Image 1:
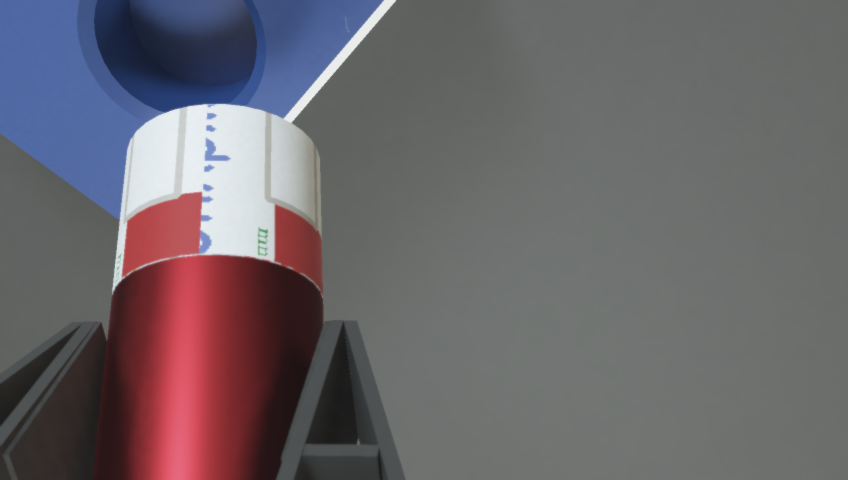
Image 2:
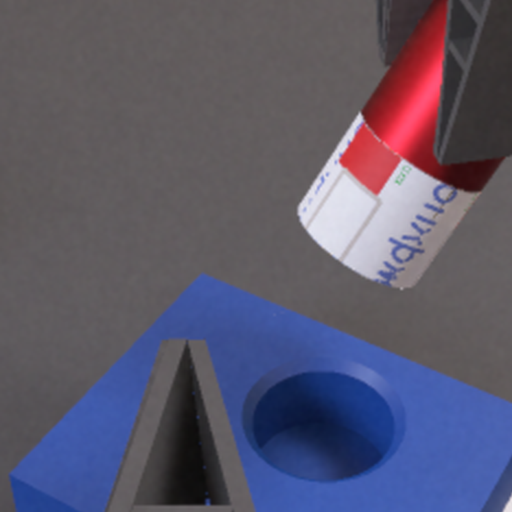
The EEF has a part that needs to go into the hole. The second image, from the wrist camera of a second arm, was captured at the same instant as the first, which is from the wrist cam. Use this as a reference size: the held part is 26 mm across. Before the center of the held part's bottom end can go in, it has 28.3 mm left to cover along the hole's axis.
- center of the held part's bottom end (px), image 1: (225, 161)
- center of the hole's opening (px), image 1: (171, 41)
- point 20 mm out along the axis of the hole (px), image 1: (125, 79)
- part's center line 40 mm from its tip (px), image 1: (214, 443)
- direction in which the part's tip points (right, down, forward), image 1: [-0.08, -0.86, 0.50]
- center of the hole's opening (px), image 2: (324, 416)
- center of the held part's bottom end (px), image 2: (357, 245)
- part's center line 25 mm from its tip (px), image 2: (431, 136)
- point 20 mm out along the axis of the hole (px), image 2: (328, 342)
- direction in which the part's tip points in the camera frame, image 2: [-0.52, 0.78, 0.35]
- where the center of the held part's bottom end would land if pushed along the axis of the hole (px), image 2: (348, 350)
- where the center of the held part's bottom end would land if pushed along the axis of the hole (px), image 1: (272, 93)
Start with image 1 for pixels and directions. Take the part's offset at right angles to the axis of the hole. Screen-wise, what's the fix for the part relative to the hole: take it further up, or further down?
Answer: Take it further up on the screen.
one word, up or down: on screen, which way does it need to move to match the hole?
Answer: up
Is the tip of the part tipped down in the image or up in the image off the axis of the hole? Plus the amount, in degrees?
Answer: up, 32 deg
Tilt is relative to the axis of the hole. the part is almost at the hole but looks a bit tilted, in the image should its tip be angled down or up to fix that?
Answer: its tip should be angled down.
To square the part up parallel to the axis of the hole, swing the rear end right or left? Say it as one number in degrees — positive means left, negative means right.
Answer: 8
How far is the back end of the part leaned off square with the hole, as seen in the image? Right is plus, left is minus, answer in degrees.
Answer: 8°
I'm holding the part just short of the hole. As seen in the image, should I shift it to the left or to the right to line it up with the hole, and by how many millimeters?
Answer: To the left, 16.1 mm
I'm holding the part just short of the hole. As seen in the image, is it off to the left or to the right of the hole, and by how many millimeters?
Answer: To the right, 16.1 mm
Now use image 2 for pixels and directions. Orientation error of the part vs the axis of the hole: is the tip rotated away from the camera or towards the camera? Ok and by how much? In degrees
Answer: towards, 19 deg
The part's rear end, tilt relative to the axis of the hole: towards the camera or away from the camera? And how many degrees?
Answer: away, 19 deg
